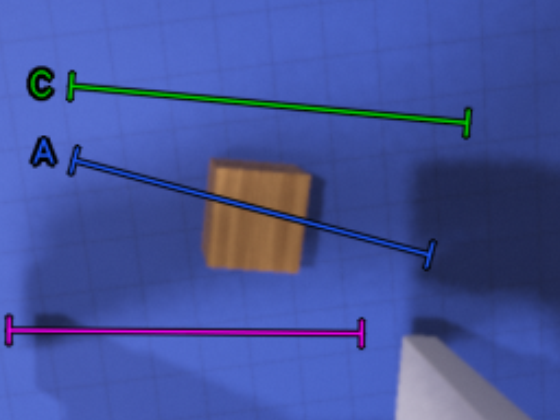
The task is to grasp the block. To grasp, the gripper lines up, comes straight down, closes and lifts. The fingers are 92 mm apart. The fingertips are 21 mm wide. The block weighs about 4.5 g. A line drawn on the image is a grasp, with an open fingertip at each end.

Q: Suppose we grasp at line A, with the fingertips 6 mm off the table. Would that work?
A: Yes
